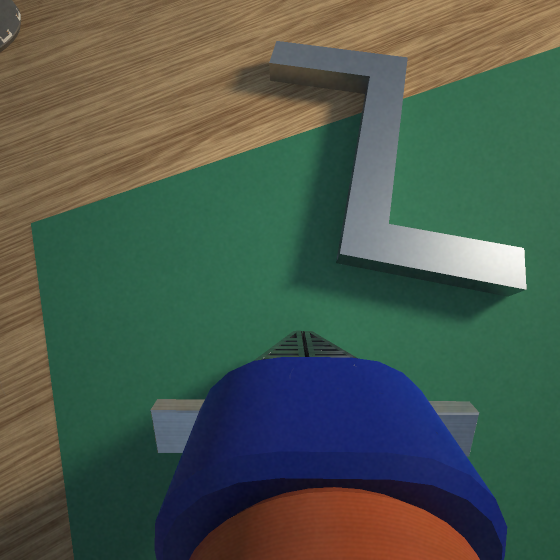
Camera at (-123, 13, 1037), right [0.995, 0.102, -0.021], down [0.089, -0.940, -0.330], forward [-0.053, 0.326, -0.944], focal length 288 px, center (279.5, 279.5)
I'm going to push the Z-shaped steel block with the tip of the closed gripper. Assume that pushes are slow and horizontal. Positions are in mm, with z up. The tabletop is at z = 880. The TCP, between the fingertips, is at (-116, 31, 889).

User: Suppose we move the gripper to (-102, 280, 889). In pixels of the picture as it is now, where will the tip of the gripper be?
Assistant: (345, 24)

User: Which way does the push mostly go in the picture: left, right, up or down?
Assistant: up

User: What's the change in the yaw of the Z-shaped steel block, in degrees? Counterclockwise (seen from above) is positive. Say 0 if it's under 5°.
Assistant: -9

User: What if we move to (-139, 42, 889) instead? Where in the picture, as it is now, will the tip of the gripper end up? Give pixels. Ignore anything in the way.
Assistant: (260, 317)

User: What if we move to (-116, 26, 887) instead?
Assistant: (301, 354)

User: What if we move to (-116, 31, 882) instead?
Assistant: (301, 345)
